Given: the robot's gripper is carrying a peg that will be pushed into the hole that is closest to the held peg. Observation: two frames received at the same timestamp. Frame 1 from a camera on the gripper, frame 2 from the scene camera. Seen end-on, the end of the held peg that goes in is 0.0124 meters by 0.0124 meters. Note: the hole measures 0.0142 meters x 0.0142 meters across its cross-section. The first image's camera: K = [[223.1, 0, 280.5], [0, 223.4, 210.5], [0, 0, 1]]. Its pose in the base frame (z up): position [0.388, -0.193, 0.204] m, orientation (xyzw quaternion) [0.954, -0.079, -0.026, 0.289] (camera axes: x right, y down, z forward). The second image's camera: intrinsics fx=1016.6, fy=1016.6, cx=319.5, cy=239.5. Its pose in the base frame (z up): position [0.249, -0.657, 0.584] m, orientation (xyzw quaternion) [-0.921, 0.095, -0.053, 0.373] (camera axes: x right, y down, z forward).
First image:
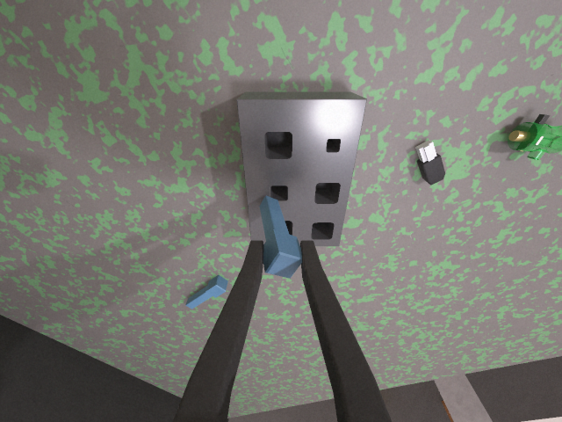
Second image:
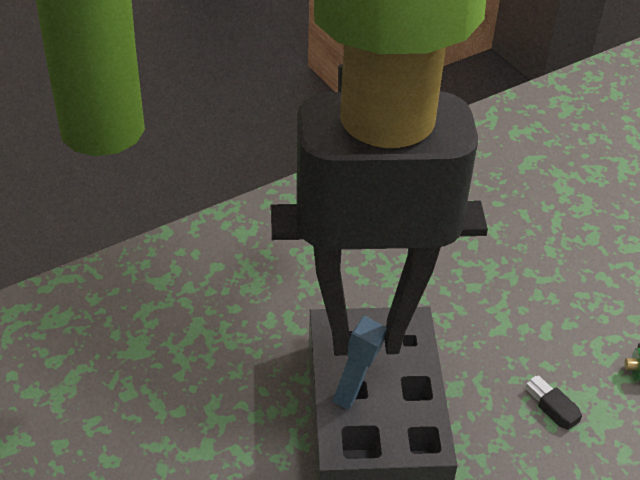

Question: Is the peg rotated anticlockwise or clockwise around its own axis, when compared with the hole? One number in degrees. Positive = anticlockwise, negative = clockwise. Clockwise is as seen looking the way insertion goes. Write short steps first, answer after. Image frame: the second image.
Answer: Across its tip, its midline runs from (336, 395) to (351, 403)
Matched to the hole, that would run from (335, 399) to (352, 400)
So it's rolled about 29° clockwise
Final answer: -29
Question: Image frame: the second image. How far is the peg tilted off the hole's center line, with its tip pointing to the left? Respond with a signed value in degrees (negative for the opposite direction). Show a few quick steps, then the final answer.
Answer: Tip at (343, 399)
50 mm back along its center line: (362, 351)
If it were straight, that would be at (347, 351)
The difference has a component of 14.8 px to the right
At about 1.64 px/mm, that's 14.8 / 1.64 = 9.0 mm
Its rear end leans asin(9.0 / 50) = 10° that way, so its tip points to the left
Final answer: 10
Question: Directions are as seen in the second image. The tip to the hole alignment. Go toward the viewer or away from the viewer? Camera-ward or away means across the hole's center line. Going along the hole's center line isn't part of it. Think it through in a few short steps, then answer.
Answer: The second image: tip at (343, 399), hole at (356, 389)
The first image: tip at (268, 203), hole at (279, 193)
Let g be the gap along the axis, d the offset away from the second image's camera, and s the offset to the right in the second image
s ≈ -7.5 mm
In the second image it looks -7.0 mm out along the axis: 0.59 g + 0.81 d + 0.01 s = -7.0
In the first image it looks 8.3 mm out along the axis: 0.49 g - 0.87 d + 0.1 s = 8.3
Solving: g = 1.4 mm, d = -9.6 mm
Final answer: away
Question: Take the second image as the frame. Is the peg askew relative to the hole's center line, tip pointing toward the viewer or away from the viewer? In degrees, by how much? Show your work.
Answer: Tip at (343, 399)
50 mm back along its center line: (362, 351)
If it were straight, that would be at (347, 351)
The difference has a component of 1.9 px away from the viewer
At about 1.3 px/mm, that's 1.9 / 1.3 = 1.5 mm
Its rear end leans asin(1.5 / 50) = 2° that way, so its tip points toward the viewer
Final answer: 2° toward
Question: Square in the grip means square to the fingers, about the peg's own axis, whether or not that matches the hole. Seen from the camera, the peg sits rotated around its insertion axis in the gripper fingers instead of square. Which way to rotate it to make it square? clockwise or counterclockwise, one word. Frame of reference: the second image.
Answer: counterclockwise
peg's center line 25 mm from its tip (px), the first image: (273, 220)
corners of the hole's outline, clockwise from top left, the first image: (270, 185), (287, 185), (287, 201), (270, 201)
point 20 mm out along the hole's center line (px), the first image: (278, 206)
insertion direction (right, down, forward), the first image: [0.00, -0.55, 0.83]
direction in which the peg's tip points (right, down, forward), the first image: [-0.18, -0.54, 0.82]
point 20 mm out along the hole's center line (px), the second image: (358, 371)
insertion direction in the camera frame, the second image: [-0.03, 0.70, 0.72]
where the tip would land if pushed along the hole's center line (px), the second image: (343, 401)
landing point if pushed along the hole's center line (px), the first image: (268, 202)
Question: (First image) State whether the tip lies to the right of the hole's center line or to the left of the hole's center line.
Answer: left
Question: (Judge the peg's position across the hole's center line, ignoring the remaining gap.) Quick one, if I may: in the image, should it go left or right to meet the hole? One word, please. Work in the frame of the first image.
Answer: right
